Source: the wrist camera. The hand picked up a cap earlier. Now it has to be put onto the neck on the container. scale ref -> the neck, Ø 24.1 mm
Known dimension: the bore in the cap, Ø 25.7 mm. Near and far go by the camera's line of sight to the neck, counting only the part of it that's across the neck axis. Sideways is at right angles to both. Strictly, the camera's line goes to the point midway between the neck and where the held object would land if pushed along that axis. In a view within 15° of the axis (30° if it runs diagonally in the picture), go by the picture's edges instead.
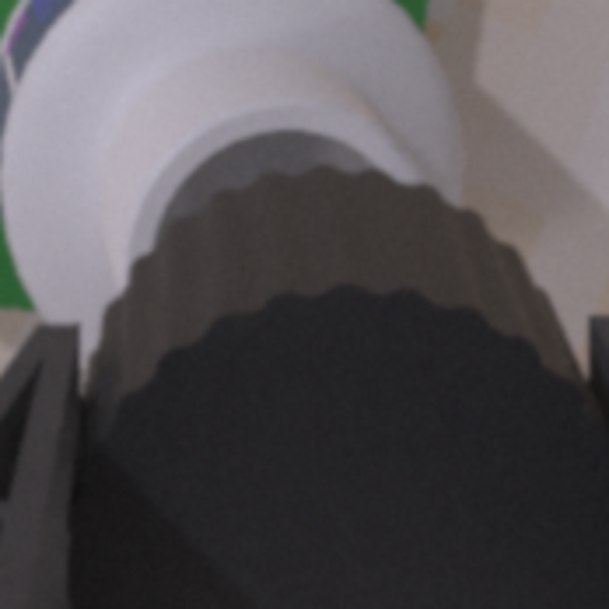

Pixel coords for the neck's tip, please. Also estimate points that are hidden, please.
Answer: [283, 263]

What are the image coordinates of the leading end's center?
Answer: [329, 408]

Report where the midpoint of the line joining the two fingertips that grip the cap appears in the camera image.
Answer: [335, 430]

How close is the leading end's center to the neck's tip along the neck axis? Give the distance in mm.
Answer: 25.0 mm

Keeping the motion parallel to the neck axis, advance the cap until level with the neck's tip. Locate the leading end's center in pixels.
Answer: [259, 267]

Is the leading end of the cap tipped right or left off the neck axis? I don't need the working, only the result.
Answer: right

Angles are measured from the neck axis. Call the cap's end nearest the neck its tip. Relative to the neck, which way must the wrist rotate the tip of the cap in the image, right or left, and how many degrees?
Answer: Left, 8 degrees
